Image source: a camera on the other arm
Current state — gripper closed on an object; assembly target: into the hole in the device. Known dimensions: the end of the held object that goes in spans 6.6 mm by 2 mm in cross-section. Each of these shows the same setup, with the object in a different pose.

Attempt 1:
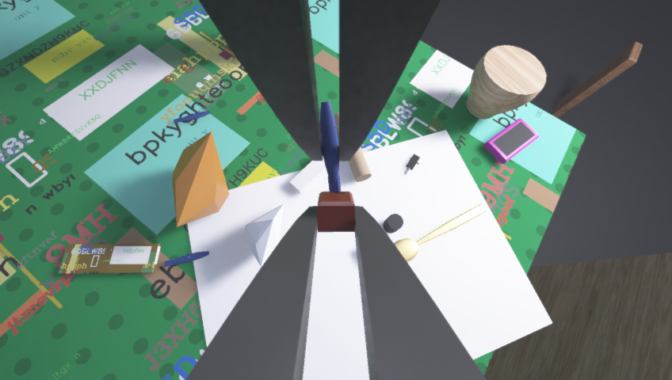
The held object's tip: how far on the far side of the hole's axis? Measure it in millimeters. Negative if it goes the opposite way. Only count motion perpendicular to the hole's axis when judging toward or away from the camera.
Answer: 0
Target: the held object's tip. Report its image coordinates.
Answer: [335, 192]
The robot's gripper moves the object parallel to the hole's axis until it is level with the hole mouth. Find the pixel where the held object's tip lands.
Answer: [335, 193]
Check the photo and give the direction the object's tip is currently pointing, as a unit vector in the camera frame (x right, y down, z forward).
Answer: [0.10, 0.91, 0.39]

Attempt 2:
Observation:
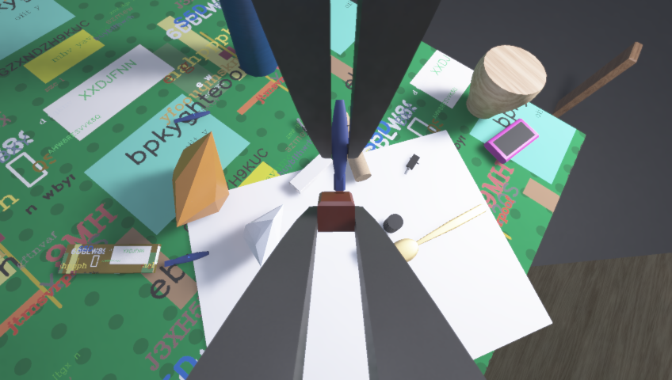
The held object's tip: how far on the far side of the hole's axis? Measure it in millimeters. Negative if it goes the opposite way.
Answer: 0
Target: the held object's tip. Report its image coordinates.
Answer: [339, 190]
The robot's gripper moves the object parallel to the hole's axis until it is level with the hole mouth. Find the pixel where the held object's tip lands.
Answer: [339, 192]
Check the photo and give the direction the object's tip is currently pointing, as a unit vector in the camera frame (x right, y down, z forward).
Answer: [0.00, 0.96, 0.27]

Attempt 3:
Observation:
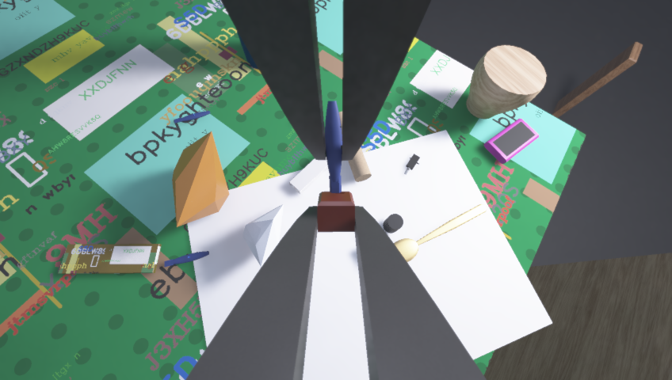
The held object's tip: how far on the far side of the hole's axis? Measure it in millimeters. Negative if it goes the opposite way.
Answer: -2
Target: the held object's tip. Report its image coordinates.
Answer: [335, 192]
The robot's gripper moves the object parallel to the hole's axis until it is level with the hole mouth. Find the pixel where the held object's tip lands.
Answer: [335, 193]
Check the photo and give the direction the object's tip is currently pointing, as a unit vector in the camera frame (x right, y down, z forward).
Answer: [0.04, 0.96, 0.27]

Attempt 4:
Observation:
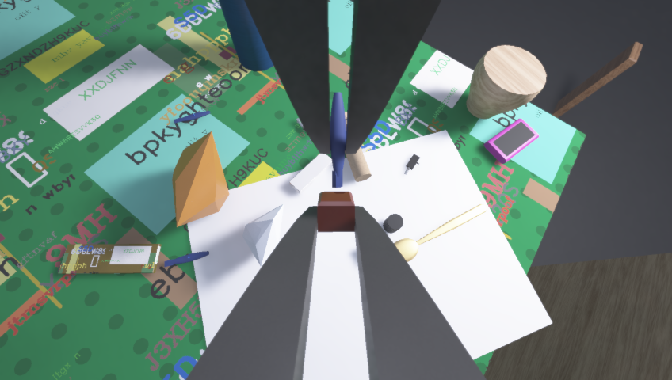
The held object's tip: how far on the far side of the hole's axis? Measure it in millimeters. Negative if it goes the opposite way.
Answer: -4
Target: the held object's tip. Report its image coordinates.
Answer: [338, 187]
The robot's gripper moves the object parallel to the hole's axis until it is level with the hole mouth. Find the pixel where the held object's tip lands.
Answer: [338, 195]
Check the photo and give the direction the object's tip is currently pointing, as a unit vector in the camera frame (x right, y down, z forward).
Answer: [0.01, 0.95, 0.30]

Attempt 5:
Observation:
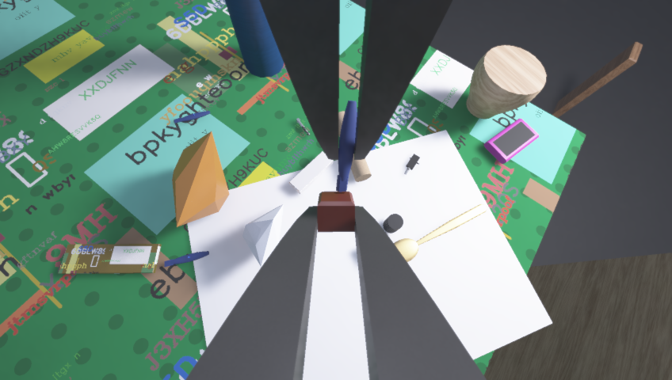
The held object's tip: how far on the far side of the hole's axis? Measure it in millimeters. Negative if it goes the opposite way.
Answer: 0
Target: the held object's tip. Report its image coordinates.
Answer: [341, 191]
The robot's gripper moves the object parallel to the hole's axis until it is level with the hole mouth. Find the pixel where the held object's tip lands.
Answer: [341, 192]
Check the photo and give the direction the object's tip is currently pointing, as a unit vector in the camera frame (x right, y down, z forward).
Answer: [-0.10, 0.92, 0.39]

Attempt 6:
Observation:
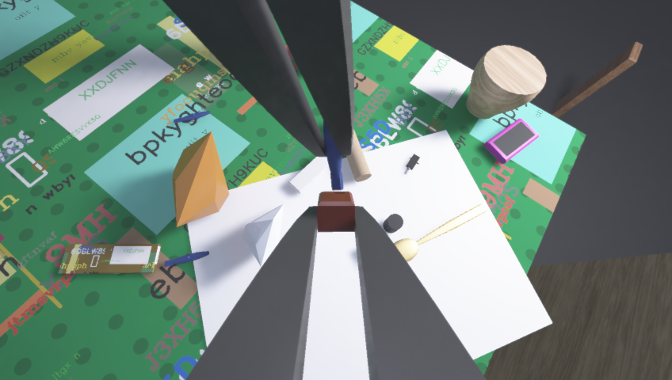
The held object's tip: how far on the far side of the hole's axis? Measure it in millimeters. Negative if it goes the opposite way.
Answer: -6
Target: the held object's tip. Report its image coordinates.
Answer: [337, 190]
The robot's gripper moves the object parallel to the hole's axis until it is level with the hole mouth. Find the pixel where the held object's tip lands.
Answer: [337, 195]
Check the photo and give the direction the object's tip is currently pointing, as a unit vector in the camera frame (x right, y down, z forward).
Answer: [0.09, 0.97, 0.23]

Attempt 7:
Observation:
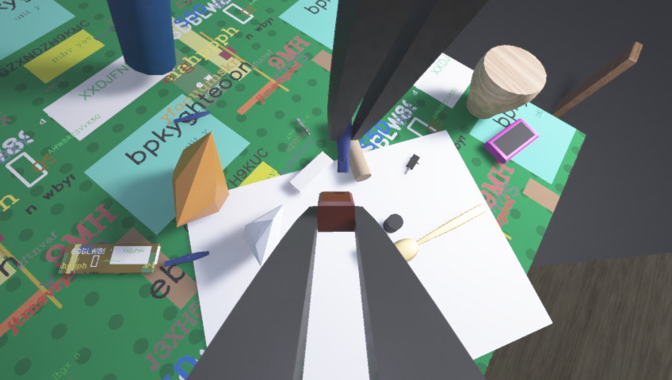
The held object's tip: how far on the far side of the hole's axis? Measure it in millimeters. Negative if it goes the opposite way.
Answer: 7
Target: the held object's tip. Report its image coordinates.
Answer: [343, 172]
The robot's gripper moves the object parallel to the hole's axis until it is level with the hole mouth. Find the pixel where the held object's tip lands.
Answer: [343, 189]
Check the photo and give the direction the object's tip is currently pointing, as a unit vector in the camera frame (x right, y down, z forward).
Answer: [-0.01, 0.99, 0.15]

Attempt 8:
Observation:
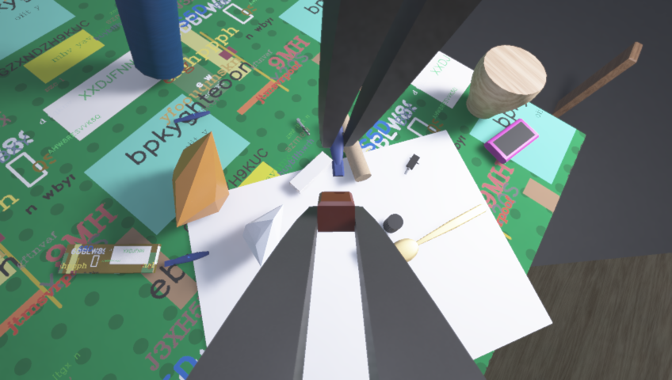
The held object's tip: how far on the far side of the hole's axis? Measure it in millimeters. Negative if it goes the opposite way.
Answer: 2
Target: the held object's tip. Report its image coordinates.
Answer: [338, 176]
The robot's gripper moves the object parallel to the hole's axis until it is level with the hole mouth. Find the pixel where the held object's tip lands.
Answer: [338, 192]
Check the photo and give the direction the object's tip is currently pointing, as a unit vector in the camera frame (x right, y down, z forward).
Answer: [0.08, 0.97, -0.25]
